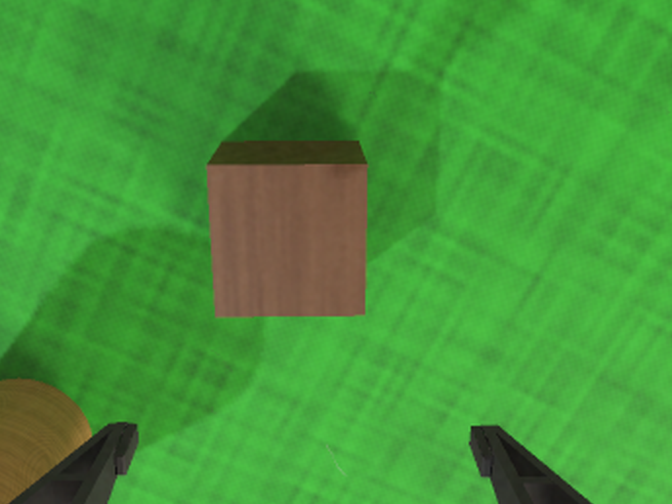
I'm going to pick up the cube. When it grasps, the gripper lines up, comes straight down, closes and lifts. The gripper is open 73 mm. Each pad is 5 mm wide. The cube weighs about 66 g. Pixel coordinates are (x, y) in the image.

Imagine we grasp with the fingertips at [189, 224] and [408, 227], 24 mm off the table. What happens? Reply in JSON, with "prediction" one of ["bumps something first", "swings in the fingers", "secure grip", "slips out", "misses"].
{"prediction": "secure grip"}
